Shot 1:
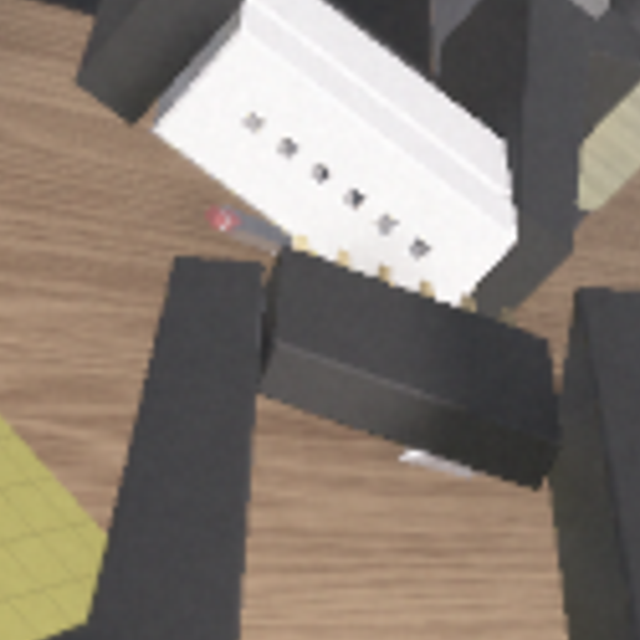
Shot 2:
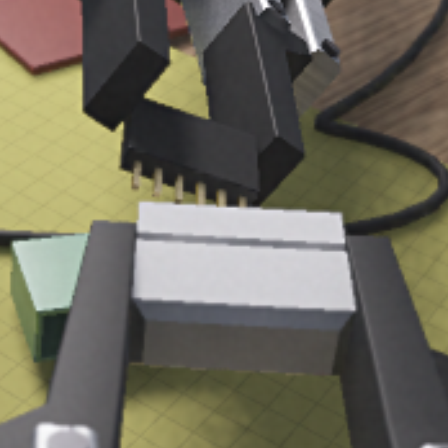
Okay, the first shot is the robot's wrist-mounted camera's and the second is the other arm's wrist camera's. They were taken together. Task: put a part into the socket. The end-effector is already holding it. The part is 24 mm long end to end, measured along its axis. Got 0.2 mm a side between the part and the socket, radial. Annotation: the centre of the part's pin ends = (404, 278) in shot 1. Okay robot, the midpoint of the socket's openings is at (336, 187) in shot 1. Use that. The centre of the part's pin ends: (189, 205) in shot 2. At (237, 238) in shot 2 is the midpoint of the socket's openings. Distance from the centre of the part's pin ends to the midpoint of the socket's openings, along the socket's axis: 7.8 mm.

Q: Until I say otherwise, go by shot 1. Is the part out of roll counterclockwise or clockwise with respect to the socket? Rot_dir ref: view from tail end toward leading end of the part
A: Counterclockwise
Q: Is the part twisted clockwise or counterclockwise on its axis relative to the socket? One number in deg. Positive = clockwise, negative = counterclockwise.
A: -18
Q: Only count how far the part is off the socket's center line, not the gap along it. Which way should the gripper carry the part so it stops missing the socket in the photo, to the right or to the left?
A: It should carry it to the left.
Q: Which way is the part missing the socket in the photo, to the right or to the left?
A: It's missing it to the right.
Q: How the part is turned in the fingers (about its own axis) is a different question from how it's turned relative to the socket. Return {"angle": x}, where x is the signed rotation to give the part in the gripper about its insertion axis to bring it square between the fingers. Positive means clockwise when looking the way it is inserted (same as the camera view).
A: {"angle": -16}
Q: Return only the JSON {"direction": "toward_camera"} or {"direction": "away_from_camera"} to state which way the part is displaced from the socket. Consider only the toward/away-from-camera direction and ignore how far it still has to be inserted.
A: {"direction": "away_from_camera"}
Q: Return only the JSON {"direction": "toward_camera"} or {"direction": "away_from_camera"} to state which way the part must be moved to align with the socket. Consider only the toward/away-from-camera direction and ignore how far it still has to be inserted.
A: {"direction": "toward_camera"}
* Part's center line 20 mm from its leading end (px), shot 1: (408, 395)
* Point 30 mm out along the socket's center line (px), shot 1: (331, 352)
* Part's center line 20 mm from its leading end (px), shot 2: (190, 136)
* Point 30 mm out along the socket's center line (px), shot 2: (232, 131)
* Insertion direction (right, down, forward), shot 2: [-0.10, 0.51, -0.85]
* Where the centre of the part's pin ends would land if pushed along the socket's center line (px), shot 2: (188, 236)
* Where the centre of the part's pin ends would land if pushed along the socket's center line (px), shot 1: (403, 238)
